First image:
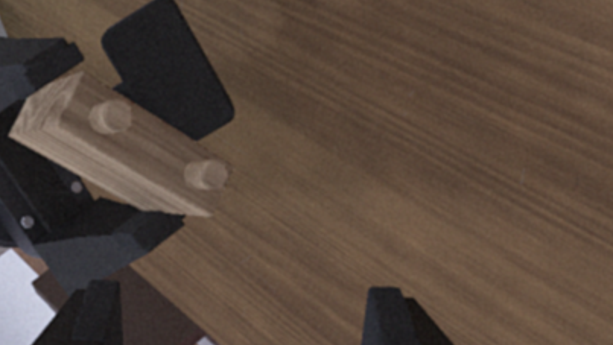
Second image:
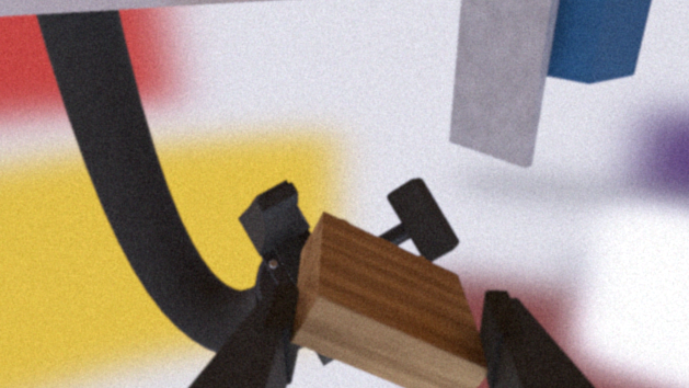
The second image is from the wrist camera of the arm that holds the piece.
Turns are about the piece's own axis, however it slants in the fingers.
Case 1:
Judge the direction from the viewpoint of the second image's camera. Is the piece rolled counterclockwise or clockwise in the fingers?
Clockwise
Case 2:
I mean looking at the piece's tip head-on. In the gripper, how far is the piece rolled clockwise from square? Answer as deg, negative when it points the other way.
-28
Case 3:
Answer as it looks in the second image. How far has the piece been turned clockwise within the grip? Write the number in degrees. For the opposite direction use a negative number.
28
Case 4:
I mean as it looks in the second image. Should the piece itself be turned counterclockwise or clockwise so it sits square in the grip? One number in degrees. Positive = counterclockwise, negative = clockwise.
28
